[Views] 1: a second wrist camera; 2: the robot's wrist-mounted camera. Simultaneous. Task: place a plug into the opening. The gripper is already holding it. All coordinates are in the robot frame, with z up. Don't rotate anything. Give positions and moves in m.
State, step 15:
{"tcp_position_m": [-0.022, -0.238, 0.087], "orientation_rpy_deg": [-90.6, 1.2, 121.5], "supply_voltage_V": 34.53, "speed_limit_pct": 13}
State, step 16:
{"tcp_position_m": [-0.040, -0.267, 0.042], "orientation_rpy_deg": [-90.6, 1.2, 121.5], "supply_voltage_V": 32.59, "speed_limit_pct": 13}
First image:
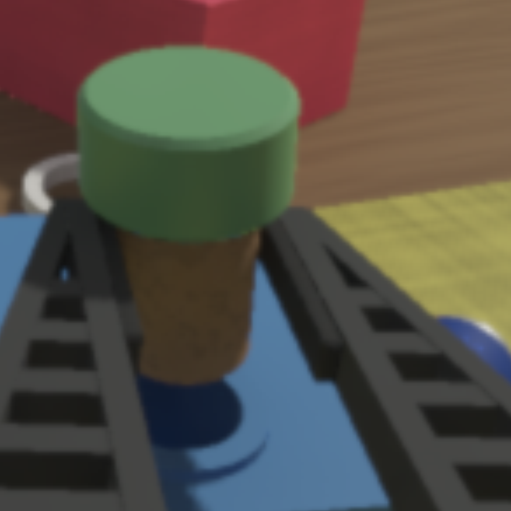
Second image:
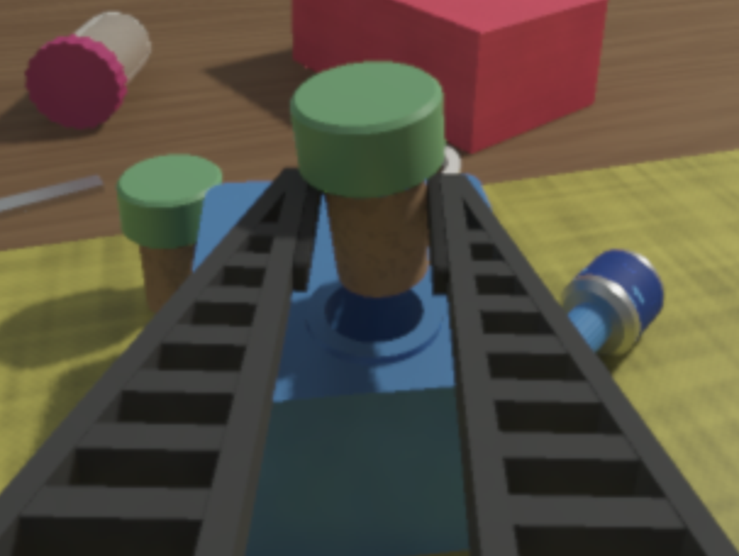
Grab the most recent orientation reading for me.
[-90.6, 1.2, 121.5]
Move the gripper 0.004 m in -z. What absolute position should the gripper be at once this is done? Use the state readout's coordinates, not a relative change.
[-0.040, -0.267, 0.038]
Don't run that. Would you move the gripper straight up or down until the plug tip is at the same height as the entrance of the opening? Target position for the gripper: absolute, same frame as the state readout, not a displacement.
[-0.040, -0.267, 0.035]
